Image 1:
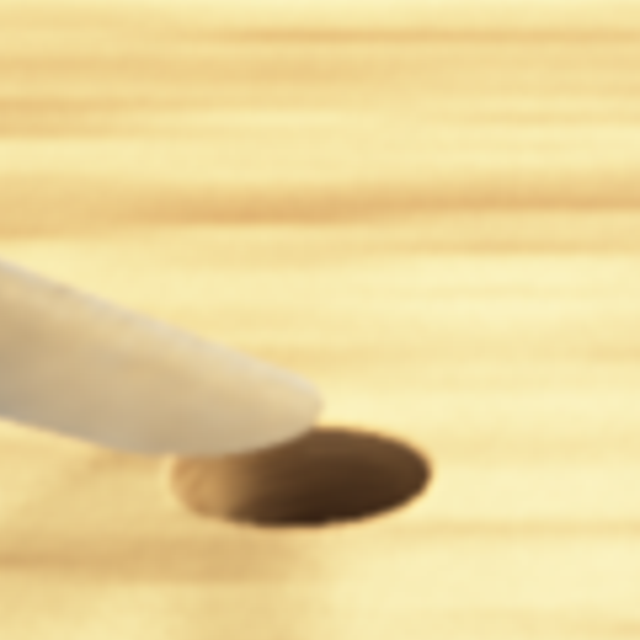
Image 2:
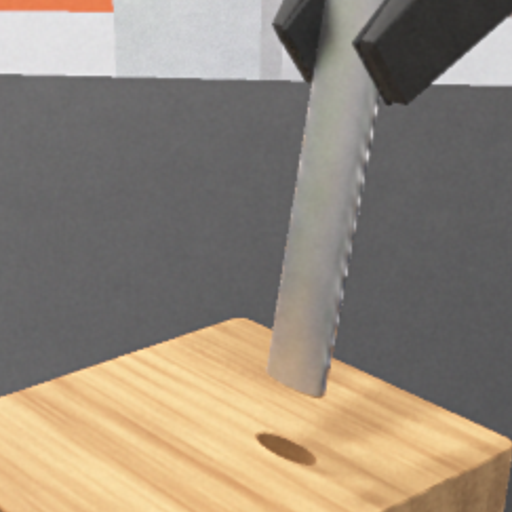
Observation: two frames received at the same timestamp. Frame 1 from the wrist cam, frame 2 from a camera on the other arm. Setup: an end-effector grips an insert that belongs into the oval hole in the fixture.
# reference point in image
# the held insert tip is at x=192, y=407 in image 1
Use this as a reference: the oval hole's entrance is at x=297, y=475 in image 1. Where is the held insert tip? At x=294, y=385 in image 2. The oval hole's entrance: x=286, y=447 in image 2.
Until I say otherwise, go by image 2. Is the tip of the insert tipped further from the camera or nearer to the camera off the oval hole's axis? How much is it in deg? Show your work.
If it were straight, the insert would be seen about 64° from end-on
It's seen about 70° from end-on
Its rear end leans 70 - 64 = 6° further from the camera, so its tip points nearer to the camera
=> nearer, 6°
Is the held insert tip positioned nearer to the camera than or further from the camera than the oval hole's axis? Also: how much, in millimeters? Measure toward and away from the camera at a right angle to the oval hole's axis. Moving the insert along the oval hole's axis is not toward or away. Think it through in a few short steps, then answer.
Image 2: tip at x=294, y=385, oval hole at x=286, y=447
Image 1: tip at x=192, y=407, oval hole at x=297, y=475
Let g be the gap along the axis, d the offset away from image 2's camera, and s the offset to the right in image 2
s ≈ 1.1 mm
In image 2 it looks 12.5 mm out along the axis: 0.87 g + 0.49 d = 12.5
In image 1 it looks 7.2 mm out along the axis: 0.39 g - 0.92 d + 0.11 s = 7.2
Solving: g = 15.1 mm, d = -1.3 mm
=> nearer, 1.3 mm
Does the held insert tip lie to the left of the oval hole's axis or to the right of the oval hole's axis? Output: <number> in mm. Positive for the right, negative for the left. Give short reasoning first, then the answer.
Tip at x=294, y=385, oval hole at x=286, y=447
Gap along the axis ≈ 15.1 mm
Pushed straight in, it lands at x=291, y=451
Its miss has a component of 5.5 px to the right
Scale that way ≈ 4.84 px/mm
Offset = 5.5 / 4.84 = 1.1 mm
=> 1.1
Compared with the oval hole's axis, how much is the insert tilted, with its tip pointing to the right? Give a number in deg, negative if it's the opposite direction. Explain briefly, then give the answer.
Tip at x=294, y=385
50 mm back along its center line: x=338, y=131
If it were straight, that would be at x=305, y=135
The difference has a component of 32.9 px to the right
At about 5.57 px/mm, that's 32.9 / 5.57 = 5.9 mm
Its rear end leans asin(5.9 / 50) = 7° that way, so its tip points to the left
=> -7
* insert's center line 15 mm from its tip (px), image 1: x=93, y=376
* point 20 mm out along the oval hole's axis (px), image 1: x=194, y=386
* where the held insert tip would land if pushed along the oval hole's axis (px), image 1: x=270, y=473
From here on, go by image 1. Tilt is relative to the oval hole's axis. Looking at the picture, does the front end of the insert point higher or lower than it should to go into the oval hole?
higher
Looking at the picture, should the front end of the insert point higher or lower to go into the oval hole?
lower
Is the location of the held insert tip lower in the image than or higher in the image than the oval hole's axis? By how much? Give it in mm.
higher, 0.1 mm
